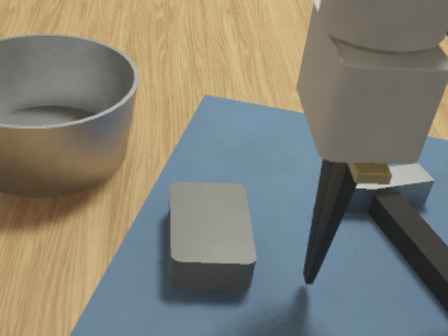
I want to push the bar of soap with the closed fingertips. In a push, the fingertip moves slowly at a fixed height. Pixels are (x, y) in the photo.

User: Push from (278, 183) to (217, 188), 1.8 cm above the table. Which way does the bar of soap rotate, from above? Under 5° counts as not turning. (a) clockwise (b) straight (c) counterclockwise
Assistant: c
